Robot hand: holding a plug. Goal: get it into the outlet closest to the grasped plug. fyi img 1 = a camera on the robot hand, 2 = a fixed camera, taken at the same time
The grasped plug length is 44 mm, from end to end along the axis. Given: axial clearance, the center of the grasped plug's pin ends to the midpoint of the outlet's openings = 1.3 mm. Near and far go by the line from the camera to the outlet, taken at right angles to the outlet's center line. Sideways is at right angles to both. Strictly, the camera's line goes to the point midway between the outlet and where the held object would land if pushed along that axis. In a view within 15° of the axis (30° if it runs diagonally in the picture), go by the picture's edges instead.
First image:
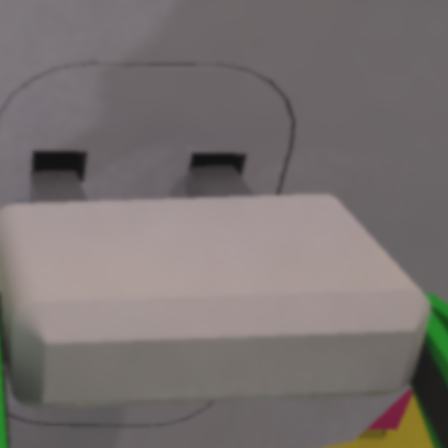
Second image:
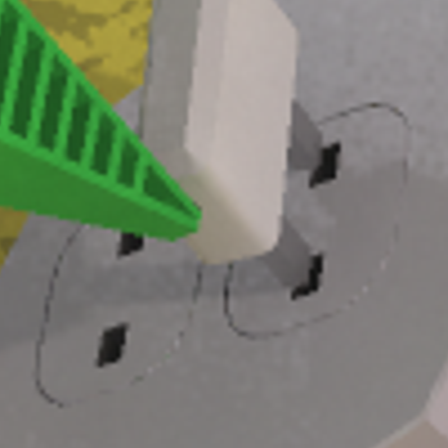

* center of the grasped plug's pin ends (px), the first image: [129, 180]
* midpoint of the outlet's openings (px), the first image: [137, 167]
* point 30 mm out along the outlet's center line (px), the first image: [174, 317]
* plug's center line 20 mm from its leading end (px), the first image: [166, 250]
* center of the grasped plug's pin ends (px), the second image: [305, 212]
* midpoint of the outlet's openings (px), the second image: [316, 219]
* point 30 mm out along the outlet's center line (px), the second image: [198, 110]
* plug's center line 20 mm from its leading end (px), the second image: [247, 140]
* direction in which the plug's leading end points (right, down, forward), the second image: [0.49, 0.53, 0.69]
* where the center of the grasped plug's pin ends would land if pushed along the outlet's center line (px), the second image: [310, 216]
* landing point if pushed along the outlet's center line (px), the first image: [128, 174]

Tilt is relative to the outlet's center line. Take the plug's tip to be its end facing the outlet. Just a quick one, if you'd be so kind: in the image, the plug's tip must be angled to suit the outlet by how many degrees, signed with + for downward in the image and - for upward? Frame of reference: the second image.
-5.7°

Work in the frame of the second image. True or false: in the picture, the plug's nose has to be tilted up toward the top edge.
True

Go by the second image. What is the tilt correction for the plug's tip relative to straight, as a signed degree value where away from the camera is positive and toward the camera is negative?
-9.9°

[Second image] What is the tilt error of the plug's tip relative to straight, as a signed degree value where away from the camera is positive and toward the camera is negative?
+9.9°

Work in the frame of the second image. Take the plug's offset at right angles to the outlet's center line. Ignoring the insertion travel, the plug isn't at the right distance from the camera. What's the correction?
Bring it closer to the camera.

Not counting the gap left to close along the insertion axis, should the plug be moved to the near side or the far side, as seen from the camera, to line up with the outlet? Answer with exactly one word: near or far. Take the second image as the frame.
near

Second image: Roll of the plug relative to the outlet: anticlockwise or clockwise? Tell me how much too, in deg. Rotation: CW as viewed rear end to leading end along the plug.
0.8 degrees anticlockwise
